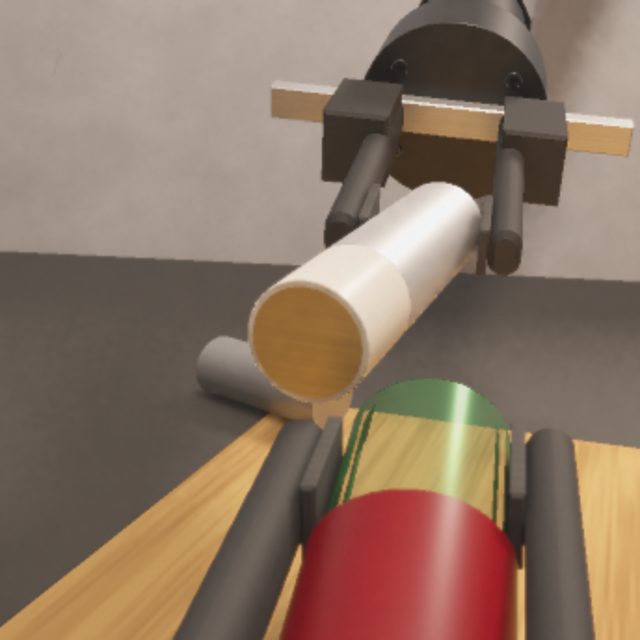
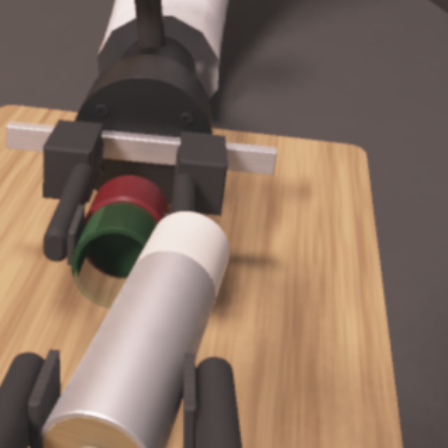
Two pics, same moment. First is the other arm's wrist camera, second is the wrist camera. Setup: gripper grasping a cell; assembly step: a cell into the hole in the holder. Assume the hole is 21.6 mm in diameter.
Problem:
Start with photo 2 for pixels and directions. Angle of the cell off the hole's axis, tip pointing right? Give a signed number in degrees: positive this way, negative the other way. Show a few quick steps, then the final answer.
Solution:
Tip at (190,246)
50 mm back along its center line: (132,378)
If it were straight, that would be at (191,345)
The difference has a component of 53.4 px left
At about 5.2 px/mm, that's 53.4 / 5.2 = 10.3 mm
Its back end leans asin(10.3 / 50) = 12° that way, so its tip points right
Answer: 12

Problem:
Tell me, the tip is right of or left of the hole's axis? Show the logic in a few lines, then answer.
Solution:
Tip at (190,246), hole at (114,269)
Gap along the axis ≈ 7.6 mm
Pushed straight in, it lands at (190,236)
Its miss has a component of 70.7 px right
Scale that way ≈ 3.57 px/mm
Offset = 70.7 / 3.57 = 19.8 mm
Answer: right

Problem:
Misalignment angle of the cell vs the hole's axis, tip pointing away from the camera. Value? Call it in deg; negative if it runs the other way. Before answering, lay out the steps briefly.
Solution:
If it were straight, the cell would be seen about 22° from end-on
It's seen about 34° from end-on
Its back end leans 34 - 22 = 12° away from the camera, so its tip points towards the camera
Answer: -12

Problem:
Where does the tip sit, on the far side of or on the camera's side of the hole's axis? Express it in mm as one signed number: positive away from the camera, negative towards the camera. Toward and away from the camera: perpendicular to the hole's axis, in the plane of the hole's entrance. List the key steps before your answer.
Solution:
Photo 2: tip at (190,246), hole at (114,269)
Photo 1: tip at (306,343), hole at (430,441)
Let g be the gap along the axis, d the offset away from photo 2's camera, and s the offset to the right in photo 2
s ≈ 19.8 mm
In photo 2 it looks -10.9 mm out along the axis: 0.42 g + 0.9 d - 0.12 s = -10.9
In photo 1 it looks 12.1 mm out along the axis: 0.67 g - 0.73 d - 0.13 s = 12.1
Solving: g = 7.7 mm, d = -13.1 mm
Answer: -13.1
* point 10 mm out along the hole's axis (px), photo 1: (436,399)
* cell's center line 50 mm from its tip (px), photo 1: (412,249)
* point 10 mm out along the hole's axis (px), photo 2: (110,284)
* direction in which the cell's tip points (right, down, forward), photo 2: [0.27, -0.36, 0.90]
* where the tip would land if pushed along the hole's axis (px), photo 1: (294,373)

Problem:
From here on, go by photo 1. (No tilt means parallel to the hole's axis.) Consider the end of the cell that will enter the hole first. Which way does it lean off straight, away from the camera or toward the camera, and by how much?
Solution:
Toward the camera, 8°

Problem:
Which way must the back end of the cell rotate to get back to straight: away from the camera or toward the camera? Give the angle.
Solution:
Toward the camera, 8°
